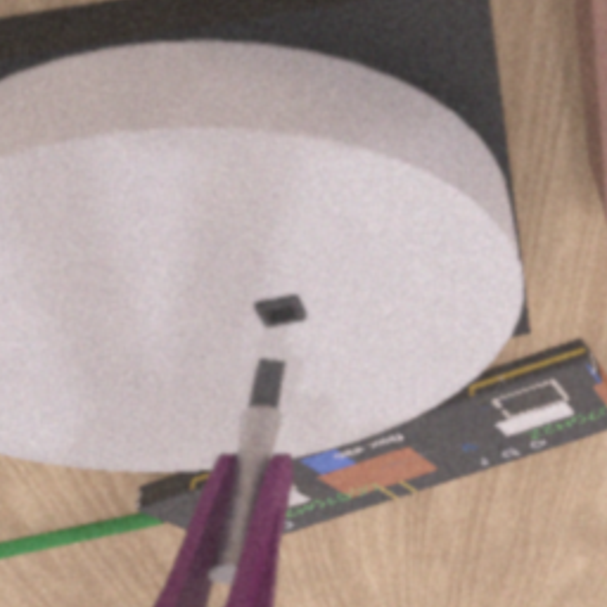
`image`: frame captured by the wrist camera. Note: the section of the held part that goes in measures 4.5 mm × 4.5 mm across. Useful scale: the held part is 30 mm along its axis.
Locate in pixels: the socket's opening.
(280, 315)
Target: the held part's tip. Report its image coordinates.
(270, 365)
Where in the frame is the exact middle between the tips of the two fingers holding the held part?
(258, 460)
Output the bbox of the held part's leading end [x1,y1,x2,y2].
[254, 357, 286, 373]
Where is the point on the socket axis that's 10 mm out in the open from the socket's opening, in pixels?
(276, 369)
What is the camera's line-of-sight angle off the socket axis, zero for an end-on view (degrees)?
61.7
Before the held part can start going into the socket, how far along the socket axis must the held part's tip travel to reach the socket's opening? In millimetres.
11.1 mm
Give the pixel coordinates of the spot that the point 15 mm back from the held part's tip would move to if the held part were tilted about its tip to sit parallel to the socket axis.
(262, 461)
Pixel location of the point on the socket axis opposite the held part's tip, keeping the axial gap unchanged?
(276, 376)
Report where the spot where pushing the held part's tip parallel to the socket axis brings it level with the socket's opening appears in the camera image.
(275, 303)
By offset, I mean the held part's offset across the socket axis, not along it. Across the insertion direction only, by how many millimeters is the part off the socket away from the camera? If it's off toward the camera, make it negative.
-4.2 mm
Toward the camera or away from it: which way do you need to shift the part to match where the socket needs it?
Away
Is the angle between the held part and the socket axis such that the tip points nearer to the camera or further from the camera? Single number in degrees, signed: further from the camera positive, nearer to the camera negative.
0.8
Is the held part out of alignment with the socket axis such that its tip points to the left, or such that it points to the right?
Right
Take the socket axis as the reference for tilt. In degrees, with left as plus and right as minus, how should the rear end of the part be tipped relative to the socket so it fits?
-5.5°
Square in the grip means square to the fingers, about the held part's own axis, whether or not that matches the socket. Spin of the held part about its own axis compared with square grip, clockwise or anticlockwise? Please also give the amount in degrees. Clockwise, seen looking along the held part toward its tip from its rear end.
Can't tell exactly from this view: somewhere between 33.0 deg clockwise and 8.0 deg anticlockwise. A closer look or another angle would help.
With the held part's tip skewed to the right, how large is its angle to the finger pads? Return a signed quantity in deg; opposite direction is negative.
-3.5
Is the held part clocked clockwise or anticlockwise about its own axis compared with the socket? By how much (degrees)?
Hard to tell from this view: somewhere between 55.0 deg clockwise and 14.0 deg clockwise. A closer look or another angle would help.
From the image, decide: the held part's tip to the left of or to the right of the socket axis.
Left
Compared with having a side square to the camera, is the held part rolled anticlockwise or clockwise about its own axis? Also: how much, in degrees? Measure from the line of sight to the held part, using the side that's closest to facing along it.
Unclear from this view: probably between 40.0 deg clockwise and 1.0 deg anticlockwise. A closer look or another angle would help.
